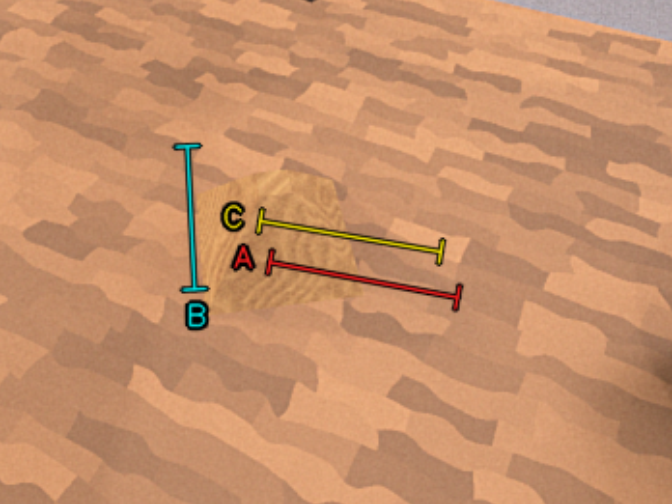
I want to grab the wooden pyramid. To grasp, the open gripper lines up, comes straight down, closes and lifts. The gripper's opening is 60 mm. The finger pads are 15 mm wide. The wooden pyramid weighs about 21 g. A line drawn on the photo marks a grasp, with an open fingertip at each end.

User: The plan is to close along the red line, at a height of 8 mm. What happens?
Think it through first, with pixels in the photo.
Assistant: Open fingertips: (269, 262) and (457, 297)
Way in: a finger hits the wooden pyramid at (258, 198).
Answer: A finger hits the wooden pyramid on the way in.
